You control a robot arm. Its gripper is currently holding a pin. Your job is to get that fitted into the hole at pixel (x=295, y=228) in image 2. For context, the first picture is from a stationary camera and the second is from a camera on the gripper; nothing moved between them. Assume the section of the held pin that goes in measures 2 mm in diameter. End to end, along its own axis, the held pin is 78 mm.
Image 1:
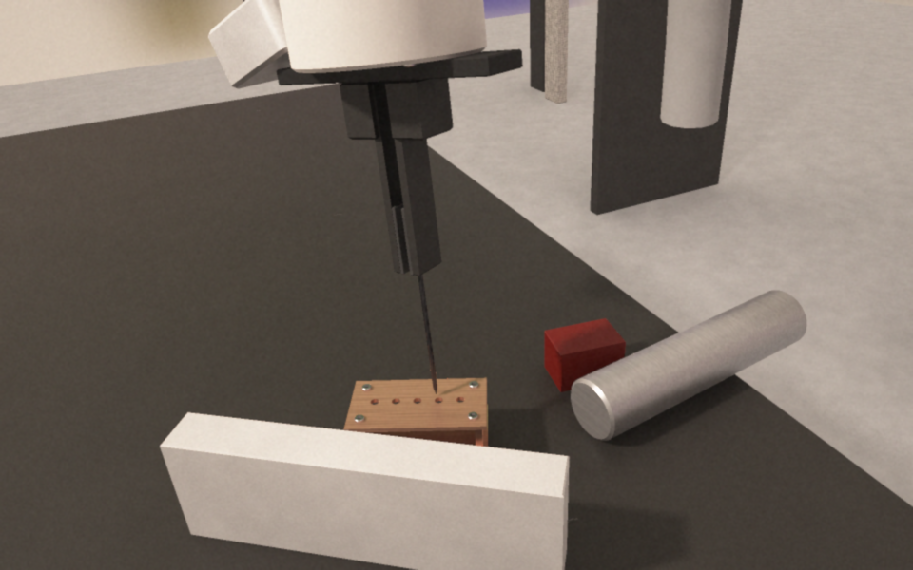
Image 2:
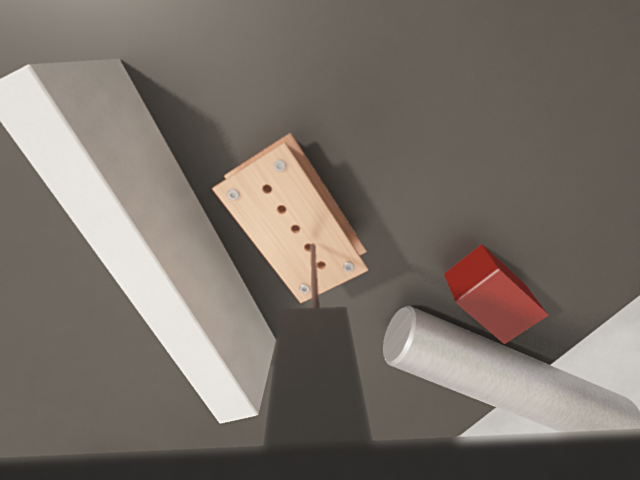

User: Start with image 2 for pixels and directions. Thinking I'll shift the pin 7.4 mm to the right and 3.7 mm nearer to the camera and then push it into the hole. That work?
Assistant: Not yet. That move goes the wrong way. Swing the pin's tail end 4° to the left and 8° further from the camera, pivoting on its tip. Move the pin 7.4 mm to the left and 3.7 mm nearer to the camera. Then guide it straight in.
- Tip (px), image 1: (436, 394)
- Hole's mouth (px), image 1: (417, 400)
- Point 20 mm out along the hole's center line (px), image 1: (413, 362)
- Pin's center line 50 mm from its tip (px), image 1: (421, 284)
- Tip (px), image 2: (312, 243)
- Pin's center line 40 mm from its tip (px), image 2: (315, 294)
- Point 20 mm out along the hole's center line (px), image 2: (288, 255)
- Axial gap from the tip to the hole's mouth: 1.1 mm
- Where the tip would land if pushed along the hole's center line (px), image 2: (313, 241)
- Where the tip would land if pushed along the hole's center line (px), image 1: (436, 396)
